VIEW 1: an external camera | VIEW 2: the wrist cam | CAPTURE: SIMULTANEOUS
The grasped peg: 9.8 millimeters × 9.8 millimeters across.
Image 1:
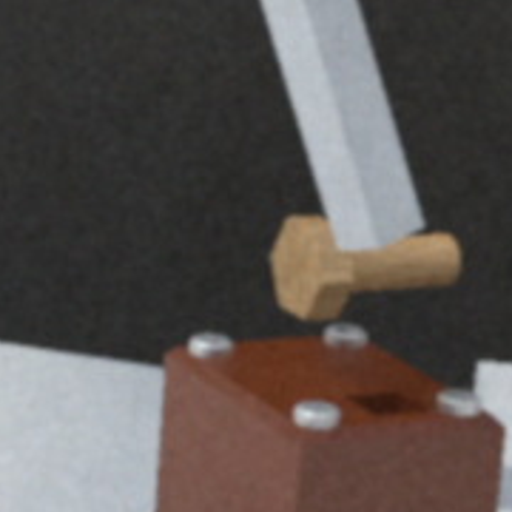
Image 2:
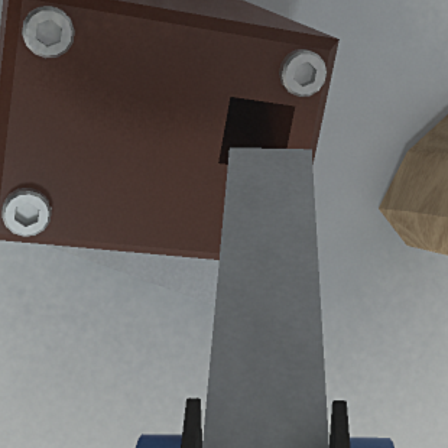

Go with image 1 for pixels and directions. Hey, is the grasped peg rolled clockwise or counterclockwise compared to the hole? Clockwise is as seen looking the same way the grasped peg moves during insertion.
counterclockwise
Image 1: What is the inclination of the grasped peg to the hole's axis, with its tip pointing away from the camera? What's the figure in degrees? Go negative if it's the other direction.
-1.3
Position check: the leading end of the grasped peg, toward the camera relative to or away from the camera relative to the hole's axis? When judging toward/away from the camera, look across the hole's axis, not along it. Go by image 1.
away
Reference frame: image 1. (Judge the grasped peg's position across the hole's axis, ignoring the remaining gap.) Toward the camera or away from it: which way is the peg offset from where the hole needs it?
Away
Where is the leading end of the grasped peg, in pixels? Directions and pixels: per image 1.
(381, 238)
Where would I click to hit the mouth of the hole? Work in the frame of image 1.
(387, 403)
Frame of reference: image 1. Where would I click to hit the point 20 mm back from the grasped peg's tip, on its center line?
(344, 117)
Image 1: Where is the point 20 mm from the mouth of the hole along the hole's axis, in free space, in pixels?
(398, 280)
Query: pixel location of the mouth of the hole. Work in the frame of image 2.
(256, 134)
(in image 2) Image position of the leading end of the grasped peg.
(270, 183)
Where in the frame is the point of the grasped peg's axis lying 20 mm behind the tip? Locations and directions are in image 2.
(268, 283)
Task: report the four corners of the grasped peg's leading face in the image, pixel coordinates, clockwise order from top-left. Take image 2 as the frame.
(229, 147), (311, 149), (308, 217), (230, 216)
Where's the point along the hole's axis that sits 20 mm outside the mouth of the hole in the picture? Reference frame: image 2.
(295, 170)
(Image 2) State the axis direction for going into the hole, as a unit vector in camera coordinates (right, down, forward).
[-0.27, -0.32, 0.91]
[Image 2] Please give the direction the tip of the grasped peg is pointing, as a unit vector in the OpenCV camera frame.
[0.00, -0.56, 0.83]
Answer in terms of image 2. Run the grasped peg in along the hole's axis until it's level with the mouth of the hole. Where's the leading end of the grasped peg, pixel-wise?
(224, 135)
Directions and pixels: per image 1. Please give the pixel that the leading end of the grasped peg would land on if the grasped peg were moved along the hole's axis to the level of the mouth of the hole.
(367, 394)
